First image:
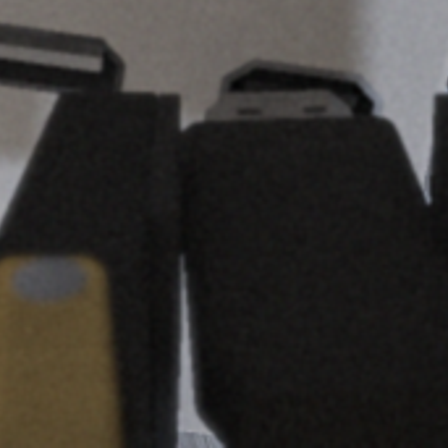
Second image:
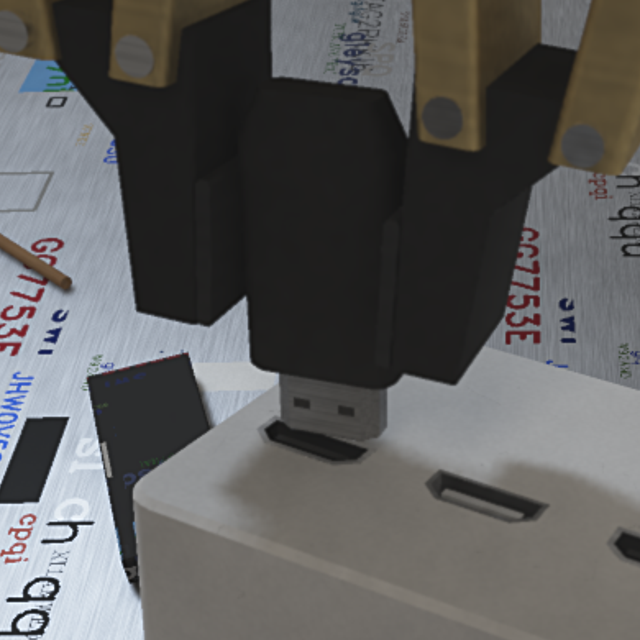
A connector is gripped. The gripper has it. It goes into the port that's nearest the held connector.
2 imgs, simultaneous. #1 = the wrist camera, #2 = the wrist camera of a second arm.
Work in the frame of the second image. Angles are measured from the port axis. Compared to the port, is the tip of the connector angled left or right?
Right.

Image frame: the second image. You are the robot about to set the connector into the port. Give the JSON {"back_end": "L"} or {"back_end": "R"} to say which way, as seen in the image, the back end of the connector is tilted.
{"back_end": "L"}

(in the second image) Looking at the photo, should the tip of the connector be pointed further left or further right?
It should be pointed further left.

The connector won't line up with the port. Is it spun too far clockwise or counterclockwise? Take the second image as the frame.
It's spun 10° too far counterclockwise.

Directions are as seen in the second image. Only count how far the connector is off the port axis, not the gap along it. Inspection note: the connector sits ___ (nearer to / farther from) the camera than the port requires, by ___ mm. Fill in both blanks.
Nearer to, 1 mm

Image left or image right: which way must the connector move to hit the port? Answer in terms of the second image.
Image left

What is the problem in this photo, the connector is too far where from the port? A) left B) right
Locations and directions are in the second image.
B

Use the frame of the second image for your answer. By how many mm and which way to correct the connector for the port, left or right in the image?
3 mm left
